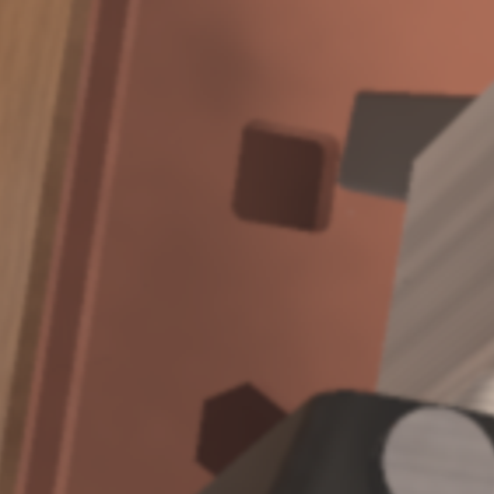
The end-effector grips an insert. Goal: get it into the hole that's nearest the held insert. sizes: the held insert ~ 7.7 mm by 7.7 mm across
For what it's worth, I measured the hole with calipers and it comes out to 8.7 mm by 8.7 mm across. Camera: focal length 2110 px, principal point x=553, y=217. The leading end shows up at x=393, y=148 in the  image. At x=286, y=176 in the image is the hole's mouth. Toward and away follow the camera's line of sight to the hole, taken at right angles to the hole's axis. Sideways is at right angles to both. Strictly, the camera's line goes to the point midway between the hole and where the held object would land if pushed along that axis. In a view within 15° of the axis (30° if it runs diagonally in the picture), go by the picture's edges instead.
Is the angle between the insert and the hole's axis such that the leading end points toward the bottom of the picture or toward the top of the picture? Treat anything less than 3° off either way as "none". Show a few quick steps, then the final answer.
Leading end at x=393, y=148
10 mm back along its center line: x=441, y=154
If it were straight, that would be at x=439, y=131
The difference has a component of 22.4 px toward the bottom of the picture
At about 14.07 px/mm, that's 22.4 / 14.07 = 1.6 mm
Its back end leans asin(1.6 / 10) = 9° that way, so its leading end points toward the top of the picture
Final answer: Up
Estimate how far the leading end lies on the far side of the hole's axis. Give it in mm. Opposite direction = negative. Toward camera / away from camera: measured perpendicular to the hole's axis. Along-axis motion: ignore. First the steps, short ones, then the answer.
Leading end at x=393, y=148, hole at x=286, y=176
Gap along the axis ≈ 20.9 mm
Pushed straight in, it lands at x=311, y=179
Its miss has a component of 22.4 px further from the camera
Scale that way ≈ 11.35 px/mm
Offset = 22.4 / 11.35 = 2.0 mm
Final answer: 2.0
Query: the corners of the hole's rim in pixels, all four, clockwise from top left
x=244, y=116, x=342, y=135, x=328, y=235, x=229, y=218
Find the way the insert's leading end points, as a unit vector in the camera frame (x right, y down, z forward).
[-0.41, -0.07, 0.91]
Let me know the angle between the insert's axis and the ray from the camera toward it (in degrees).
20
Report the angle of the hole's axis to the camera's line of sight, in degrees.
18
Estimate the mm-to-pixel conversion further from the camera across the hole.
11.4
